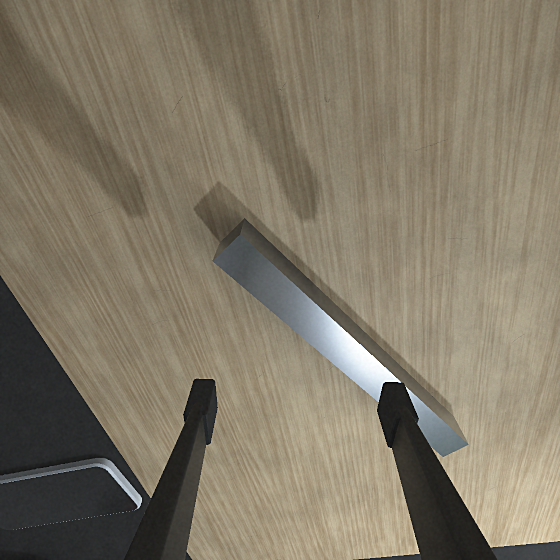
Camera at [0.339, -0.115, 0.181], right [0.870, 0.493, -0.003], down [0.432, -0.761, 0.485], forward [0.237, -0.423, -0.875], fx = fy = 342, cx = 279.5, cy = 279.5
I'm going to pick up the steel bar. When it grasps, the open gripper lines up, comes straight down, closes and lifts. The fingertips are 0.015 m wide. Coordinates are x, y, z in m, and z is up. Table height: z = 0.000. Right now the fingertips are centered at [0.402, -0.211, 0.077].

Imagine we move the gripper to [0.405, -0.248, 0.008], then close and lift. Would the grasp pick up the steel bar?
No.
